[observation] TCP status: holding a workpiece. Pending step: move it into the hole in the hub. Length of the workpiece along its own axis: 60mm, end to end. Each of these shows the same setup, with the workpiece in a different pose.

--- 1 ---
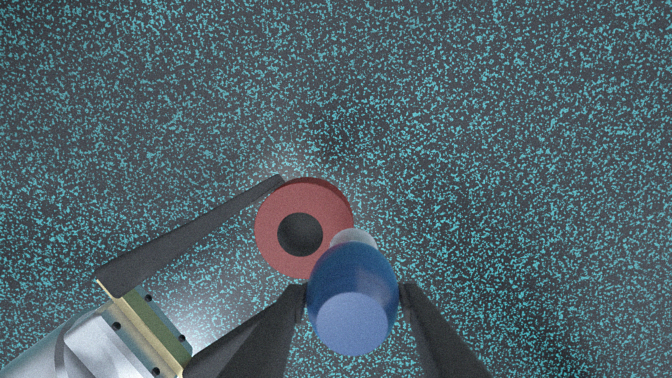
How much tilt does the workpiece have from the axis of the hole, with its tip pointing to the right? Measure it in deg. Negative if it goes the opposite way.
0
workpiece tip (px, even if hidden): [353, 250]
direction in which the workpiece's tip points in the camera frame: [0.05, -0.23, 0.97]
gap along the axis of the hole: 0.023 m

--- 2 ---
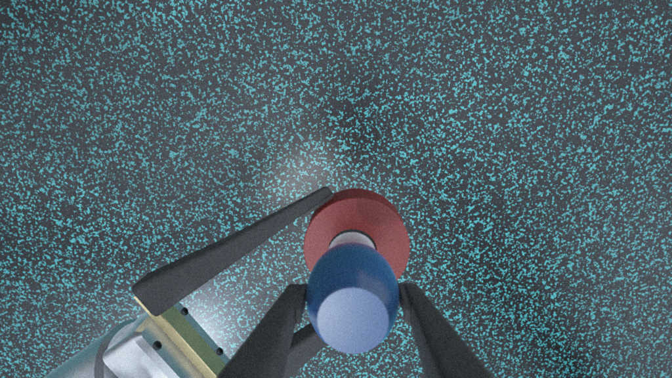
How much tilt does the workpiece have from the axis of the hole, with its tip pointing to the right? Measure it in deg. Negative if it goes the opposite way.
0
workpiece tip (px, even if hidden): [351, 254]
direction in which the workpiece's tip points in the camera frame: [0.04, -0.18, 0.98]
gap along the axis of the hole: 0.011 m

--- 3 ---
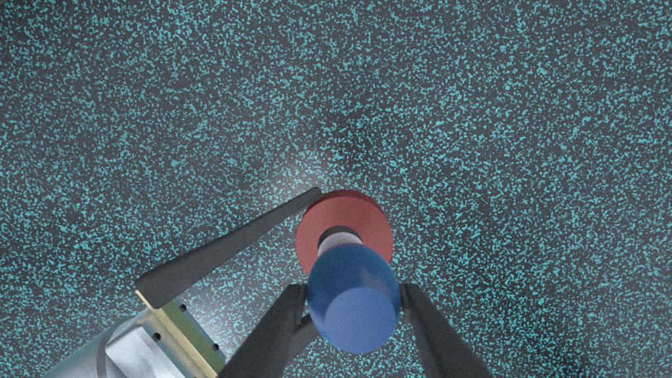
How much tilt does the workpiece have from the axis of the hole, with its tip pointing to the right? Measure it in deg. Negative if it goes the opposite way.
-7
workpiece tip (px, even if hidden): [341, 255]
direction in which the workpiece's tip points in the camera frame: [-0.08, -0.17, 0.98]
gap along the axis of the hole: 0.026 m

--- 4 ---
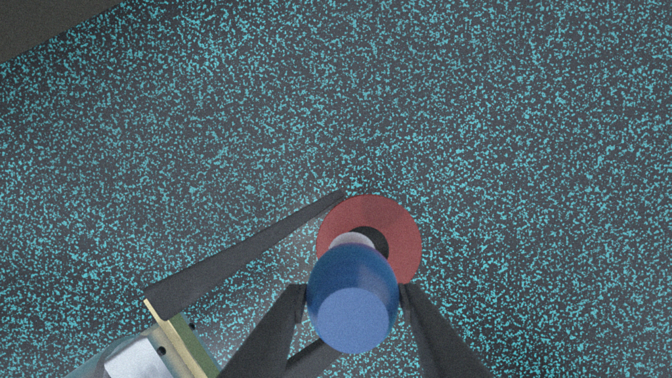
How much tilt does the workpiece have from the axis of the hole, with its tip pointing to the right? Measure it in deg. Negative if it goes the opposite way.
-2
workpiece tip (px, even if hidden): [351, 254]
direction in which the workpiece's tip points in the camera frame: [0.04, -0.18, 0.98]
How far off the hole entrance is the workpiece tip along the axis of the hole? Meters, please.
Hard to tell when looking along the axis: probably 0.007 to 0.028 m. A side view would settle it.

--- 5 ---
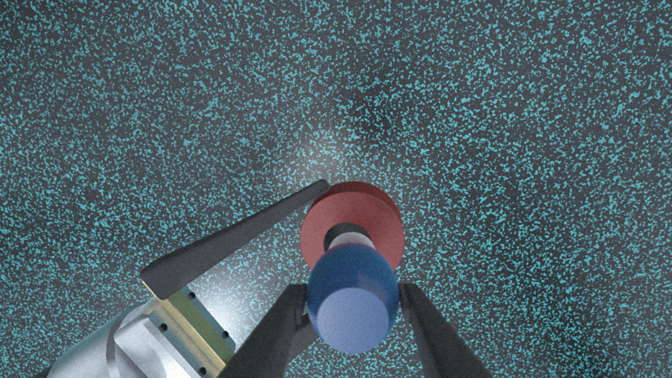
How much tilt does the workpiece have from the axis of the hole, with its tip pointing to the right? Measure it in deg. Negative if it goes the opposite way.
-3
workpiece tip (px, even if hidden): [351, 254]
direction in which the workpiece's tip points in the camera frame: [0.04, -0.18, 0.98]
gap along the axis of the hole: 0.013 m

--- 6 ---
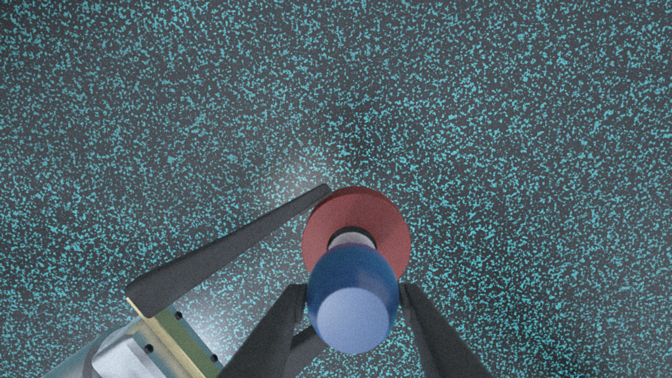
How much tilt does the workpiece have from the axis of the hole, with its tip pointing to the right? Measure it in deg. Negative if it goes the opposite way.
0
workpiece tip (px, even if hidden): [351, 254]
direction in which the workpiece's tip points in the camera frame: [0.04, -0.18, 0.98]
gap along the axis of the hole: 0.006 m
